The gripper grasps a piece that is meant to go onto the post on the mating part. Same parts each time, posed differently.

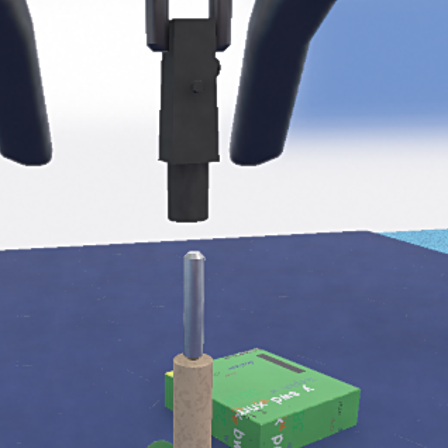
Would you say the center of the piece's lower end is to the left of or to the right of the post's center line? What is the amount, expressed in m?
Left, 0.002 m
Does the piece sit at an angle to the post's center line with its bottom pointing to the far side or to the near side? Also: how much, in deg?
Far side, 2°
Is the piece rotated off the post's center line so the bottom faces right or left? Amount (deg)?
0°
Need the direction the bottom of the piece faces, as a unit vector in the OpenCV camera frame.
[0.03, 0.92, 0.38]
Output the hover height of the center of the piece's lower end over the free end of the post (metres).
0.011 m

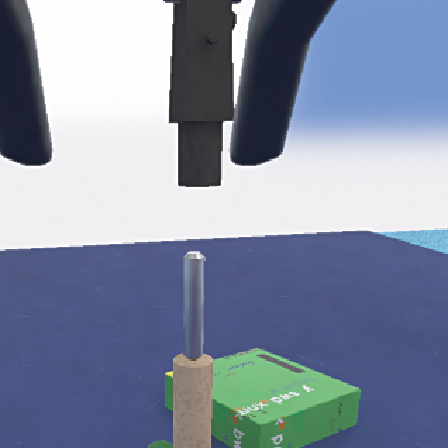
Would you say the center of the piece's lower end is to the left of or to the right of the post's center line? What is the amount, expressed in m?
Right, 0.001 m
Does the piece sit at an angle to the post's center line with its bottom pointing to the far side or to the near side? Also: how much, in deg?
Near side, 1°
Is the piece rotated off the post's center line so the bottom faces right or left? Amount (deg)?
0°
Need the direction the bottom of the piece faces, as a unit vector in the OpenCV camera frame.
[0.02, 0.95, 0.33]
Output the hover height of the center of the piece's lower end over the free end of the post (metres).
0.023 m

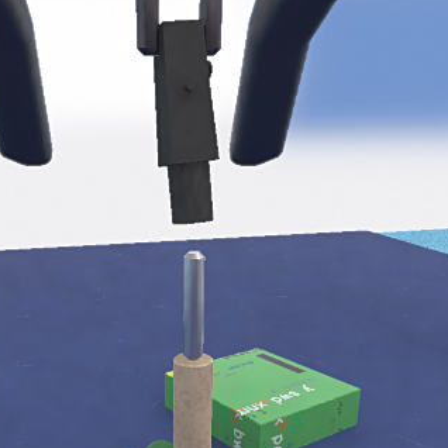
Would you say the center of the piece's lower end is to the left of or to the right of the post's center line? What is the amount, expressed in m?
Left, 0.001 m
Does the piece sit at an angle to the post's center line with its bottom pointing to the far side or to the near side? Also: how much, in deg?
Near side, 5°
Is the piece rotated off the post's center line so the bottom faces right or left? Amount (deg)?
Right, 6°
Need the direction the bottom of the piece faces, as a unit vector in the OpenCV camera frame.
[0.11, 0.96, 0.25]
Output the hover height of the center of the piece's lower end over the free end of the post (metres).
0.010 m

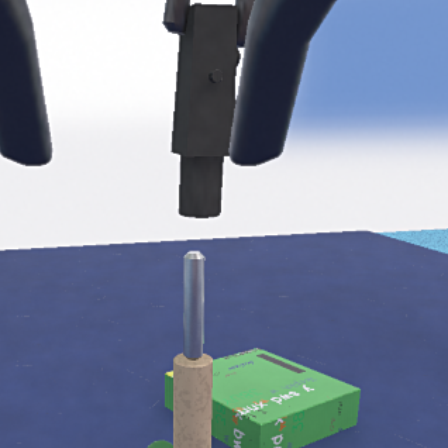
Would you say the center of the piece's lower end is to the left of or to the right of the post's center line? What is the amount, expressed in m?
Right, 0.002 m
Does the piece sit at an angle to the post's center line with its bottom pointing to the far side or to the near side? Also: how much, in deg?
Far side, 2°
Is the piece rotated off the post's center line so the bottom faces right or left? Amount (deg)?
Left, 2°
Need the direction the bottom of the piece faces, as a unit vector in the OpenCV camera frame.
[-0.01, 0.92, 0.38]
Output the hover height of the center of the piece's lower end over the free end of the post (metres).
0.013 m

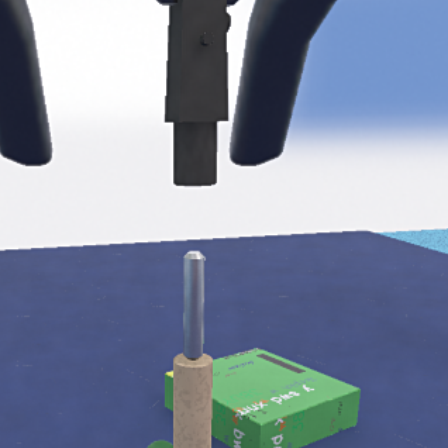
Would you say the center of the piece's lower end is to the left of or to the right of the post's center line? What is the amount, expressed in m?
0.000 m
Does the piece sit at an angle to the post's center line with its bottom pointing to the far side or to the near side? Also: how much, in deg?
0°
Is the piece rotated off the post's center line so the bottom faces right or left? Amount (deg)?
0°
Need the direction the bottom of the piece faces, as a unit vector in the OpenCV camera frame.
[0.02, 0.94, 0.35]
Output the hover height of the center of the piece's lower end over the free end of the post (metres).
0.023 m

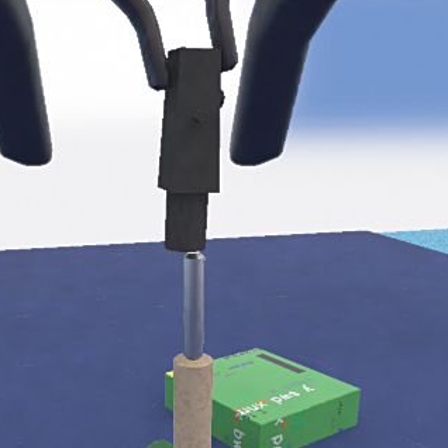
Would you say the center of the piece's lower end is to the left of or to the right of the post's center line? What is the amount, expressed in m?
Left, 0.003 m
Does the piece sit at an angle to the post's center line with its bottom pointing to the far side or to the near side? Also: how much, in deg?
Far side, 1°
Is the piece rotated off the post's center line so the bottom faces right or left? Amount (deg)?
Left, 2°
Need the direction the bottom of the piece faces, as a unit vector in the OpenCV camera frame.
[-0.02, 0.93, 0.36]
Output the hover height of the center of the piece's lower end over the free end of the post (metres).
0.002 m

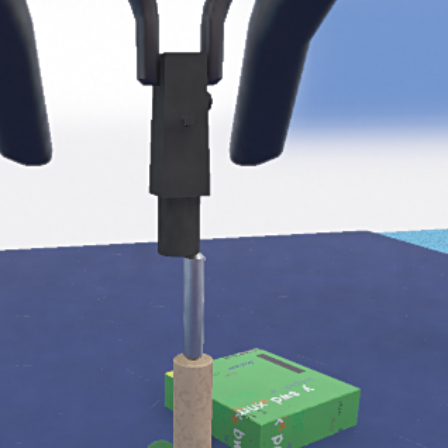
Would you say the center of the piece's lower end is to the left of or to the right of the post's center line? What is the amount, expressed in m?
Left, 0.005 m
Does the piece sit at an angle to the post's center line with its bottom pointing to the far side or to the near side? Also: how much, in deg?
0°
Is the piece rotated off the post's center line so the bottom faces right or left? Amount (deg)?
0°
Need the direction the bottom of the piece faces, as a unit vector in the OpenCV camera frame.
[0.02, 0.94, 0.35]
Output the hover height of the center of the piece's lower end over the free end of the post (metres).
0.000 m

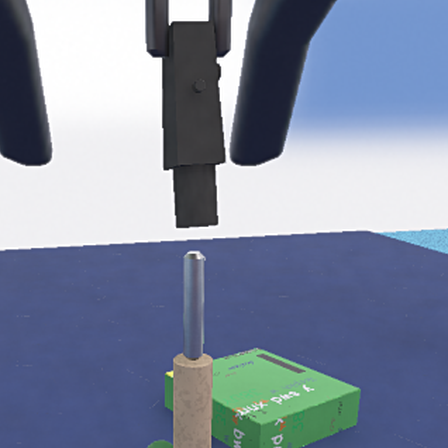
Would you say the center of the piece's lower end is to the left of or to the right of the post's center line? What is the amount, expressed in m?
Right, 0.001 m
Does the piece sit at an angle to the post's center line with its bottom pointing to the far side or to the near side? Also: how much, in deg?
Near side, 8°
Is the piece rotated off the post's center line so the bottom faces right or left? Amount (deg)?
Right, 4°
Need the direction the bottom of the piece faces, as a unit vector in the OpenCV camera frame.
[0.07, 0.98, 0.21]
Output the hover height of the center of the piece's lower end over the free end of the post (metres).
0.010 m
